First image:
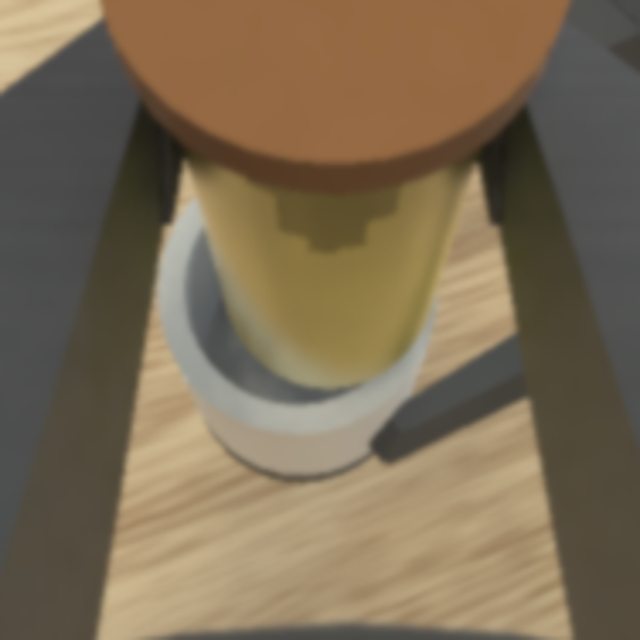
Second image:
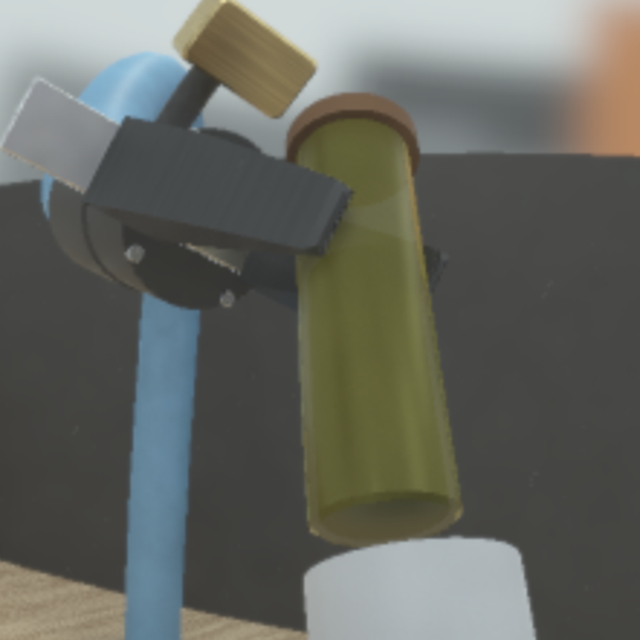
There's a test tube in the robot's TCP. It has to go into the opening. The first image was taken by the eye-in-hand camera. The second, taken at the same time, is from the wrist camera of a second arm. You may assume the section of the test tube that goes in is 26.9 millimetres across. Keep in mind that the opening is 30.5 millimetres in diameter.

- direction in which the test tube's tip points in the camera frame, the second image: [0.14, 0.86, -0.50]
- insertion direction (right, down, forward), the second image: [0.14, 0.86, -0.50]
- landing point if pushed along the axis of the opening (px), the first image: (328, 294)
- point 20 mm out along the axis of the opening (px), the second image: (399, 467)
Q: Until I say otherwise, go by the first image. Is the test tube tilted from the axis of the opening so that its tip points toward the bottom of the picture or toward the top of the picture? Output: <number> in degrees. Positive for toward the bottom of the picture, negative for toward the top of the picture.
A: 0
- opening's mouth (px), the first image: (298, 284)
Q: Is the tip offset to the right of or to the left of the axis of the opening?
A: right
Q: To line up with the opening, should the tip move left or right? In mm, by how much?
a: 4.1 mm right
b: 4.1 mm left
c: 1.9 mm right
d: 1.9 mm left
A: b
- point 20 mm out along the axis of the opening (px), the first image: (295, 245)
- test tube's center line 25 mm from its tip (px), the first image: (329, 224)
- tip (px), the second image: (386, 525)
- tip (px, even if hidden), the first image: (328, 278)
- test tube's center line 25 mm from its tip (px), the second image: (372, 399)
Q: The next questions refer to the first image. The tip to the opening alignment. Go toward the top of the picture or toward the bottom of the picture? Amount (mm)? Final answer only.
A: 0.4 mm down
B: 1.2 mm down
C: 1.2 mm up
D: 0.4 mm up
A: C
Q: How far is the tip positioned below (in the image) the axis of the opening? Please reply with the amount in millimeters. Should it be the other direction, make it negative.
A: 1.2
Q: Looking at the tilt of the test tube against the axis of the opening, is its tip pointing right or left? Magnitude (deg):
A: 0 deg
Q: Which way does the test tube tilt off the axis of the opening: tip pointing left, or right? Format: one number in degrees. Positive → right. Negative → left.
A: 0
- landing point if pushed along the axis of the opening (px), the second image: (391, 571)
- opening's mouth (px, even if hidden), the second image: (412, 573)
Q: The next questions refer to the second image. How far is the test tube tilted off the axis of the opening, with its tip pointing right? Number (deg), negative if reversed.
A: 0
